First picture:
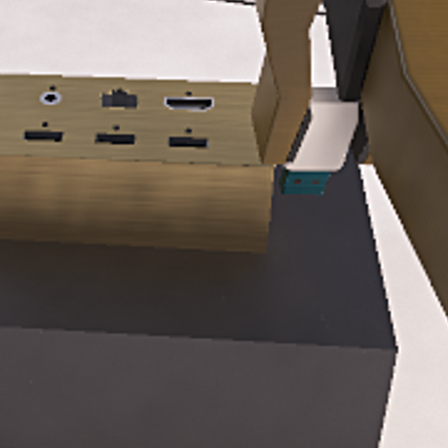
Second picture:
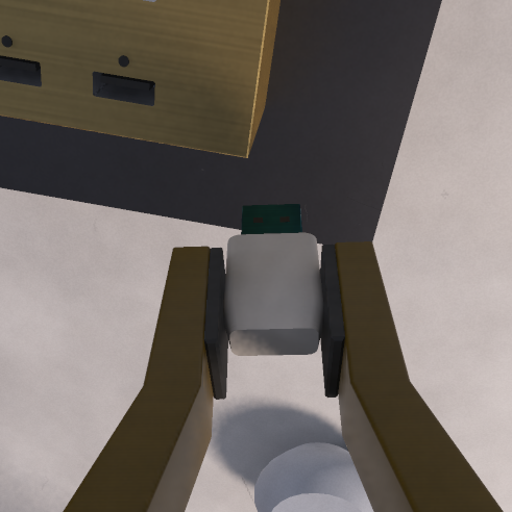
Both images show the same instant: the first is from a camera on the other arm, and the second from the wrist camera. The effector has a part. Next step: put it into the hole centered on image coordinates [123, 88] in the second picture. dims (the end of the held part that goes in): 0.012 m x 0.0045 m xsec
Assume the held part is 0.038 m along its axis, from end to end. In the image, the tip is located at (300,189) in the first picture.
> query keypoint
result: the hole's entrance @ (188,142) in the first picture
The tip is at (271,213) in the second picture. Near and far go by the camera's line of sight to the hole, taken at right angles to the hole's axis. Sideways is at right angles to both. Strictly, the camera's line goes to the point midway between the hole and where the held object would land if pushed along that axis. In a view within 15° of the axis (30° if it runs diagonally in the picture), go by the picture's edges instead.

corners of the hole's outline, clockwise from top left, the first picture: (168,136), (208,138), (208,148), (168,146)
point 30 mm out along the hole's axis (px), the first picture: (191,61)
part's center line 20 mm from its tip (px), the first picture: (316,141)
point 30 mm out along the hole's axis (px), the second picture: (67,142)
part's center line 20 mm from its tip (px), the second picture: (272,274)
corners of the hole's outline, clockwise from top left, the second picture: (92,71), (155,81), (154,106), (92,96)
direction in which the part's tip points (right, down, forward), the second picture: [0.02, -0.69, 0.72]
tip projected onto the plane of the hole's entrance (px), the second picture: (271,211)
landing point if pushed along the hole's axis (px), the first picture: (299,191)
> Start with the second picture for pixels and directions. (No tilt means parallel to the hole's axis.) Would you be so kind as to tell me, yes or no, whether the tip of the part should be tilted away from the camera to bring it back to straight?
Yes
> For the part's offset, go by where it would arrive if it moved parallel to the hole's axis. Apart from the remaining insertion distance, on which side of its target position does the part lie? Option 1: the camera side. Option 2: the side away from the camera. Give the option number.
2
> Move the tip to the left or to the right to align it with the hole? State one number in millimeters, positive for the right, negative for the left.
-37.0
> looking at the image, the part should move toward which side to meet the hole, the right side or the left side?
the left side
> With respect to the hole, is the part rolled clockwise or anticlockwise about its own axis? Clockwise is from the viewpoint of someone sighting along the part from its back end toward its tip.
anticlockwise
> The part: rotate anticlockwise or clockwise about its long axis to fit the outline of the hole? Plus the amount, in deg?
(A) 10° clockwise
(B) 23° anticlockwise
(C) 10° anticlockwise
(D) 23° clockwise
A
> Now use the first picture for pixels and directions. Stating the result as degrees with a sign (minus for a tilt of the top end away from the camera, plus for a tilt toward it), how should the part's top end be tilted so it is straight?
-7°
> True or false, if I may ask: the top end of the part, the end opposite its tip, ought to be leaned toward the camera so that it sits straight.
False
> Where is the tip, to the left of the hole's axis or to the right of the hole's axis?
right
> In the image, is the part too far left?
No
